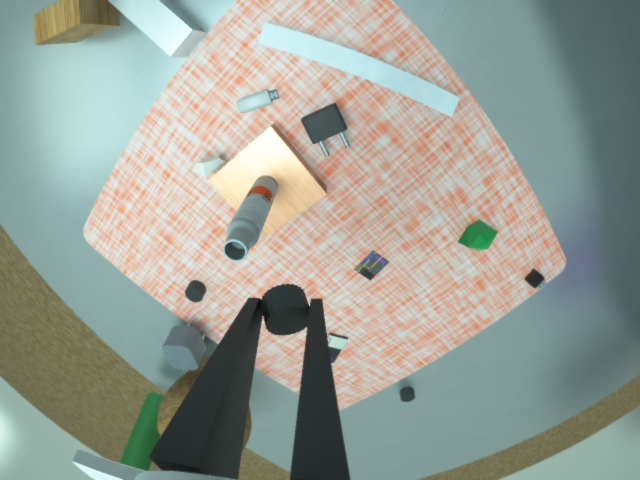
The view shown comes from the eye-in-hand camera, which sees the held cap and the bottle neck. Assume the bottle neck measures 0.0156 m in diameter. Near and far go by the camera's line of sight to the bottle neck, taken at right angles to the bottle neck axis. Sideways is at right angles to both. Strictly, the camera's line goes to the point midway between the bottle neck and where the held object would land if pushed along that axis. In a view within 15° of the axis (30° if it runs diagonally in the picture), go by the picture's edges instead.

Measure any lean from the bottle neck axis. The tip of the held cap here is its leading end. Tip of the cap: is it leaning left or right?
Left.
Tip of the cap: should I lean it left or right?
Right.
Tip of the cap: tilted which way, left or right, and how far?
21° to the left
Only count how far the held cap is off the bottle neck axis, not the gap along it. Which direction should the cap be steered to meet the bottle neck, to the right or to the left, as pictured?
It should be steered to the left.
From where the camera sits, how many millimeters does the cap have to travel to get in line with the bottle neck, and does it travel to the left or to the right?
32.4 mm, to the left
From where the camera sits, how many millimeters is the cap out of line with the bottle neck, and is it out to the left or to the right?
32.4 mm, to the right
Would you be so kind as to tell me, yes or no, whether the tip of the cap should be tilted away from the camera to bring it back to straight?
Yes
